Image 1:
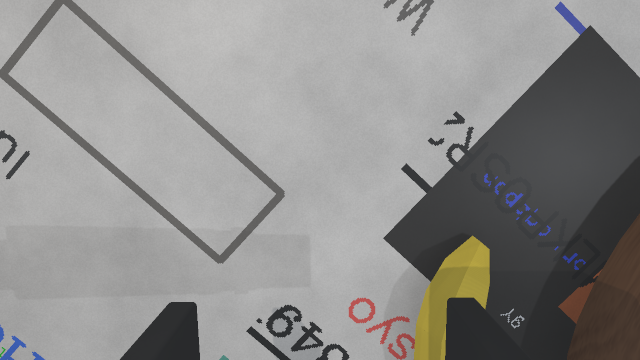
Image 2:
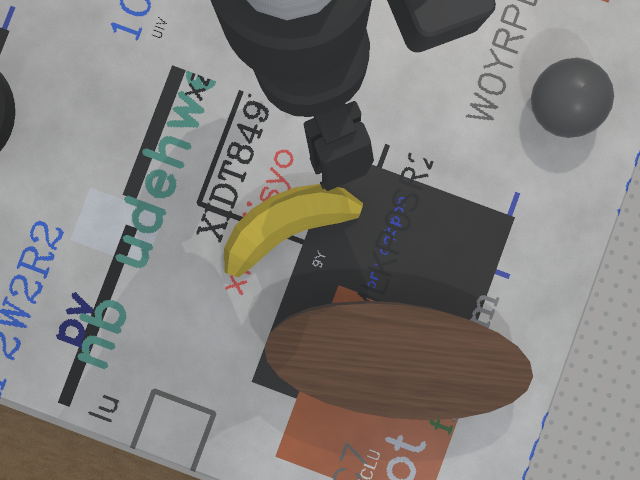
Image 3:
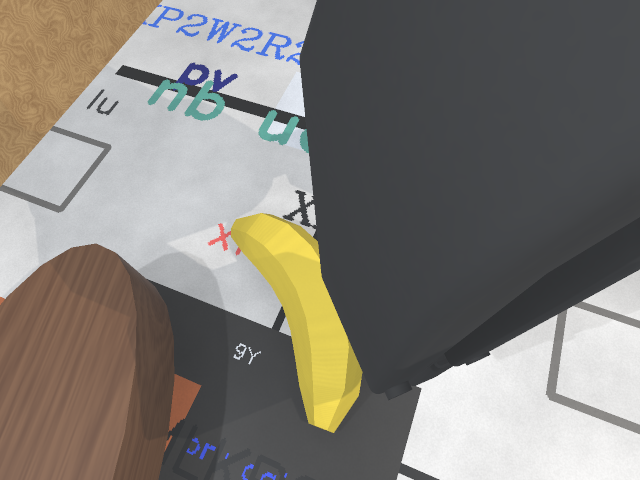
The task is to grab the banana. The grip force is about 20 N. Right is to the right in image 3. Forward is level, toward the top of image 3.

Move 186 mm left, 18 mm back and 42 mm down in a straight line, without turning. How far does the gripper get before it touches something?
About 117 mm
